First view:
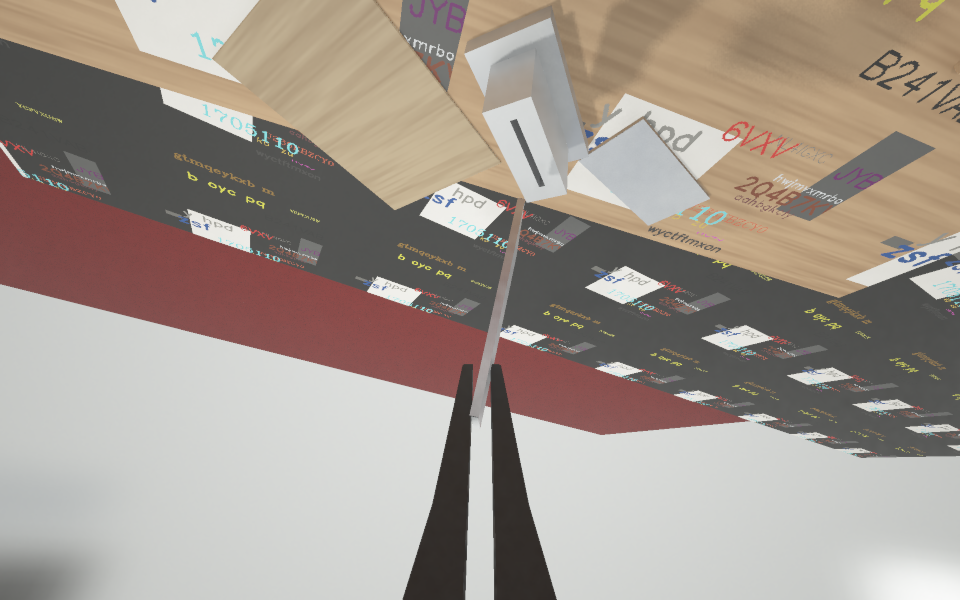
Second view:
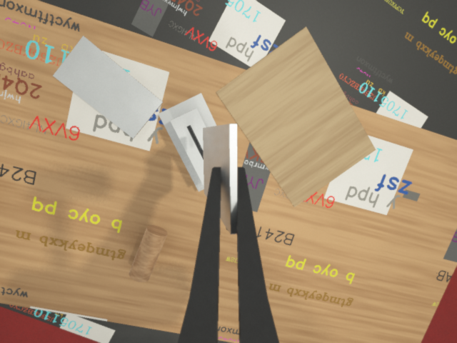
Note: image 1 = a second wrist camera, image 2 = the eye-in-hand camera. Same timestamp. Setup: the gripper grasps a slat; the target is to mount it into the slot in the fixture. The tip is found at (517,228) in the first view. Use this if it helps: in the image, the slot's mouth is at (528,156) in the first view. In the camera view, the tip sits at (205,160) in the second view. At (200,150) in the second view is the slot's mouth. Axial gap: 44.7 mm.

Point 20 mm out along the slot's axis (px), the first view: (526,187)
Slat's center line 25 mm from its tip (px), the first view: (506,280)
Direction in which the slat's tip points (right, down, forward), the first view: [0.21, -0.90, 0.37]
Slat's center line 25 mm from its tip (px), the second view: (211,164)
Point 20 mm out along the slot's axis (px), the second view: (201,154)
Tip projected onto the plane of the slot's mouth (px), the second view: (203,151)
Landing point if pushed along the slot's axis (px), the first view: (524,154)
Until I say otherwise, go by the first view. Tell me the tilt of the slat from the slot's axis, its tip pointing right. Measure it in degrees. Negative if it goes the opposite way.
+5.4
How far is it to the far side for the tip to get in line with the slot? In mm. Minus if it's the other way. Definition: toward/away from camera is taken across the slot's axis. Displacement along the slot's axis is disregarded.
+0.7
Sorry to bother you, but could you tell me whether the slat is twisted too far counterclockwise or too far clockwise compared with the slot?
Clockwise
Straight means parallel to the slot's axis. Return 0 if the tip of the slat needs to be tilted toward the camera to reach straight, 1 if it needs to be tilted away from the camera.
1
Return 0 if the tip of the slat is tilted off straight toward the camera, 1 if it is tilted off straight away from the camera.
0
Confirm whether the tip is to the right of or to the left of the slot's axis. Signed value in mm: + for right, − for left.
-2.1
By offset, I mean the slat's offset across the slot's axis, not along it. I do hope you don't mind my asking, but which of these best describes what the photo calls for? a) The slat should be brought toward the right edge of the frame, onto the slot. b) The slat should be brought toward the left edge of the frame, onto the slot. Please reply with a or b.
a
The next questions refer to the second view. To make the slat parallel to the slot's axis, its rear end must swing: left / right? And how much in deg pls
Left, 5.3°
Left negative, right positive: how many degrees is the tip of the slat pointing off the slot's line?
-5.3°
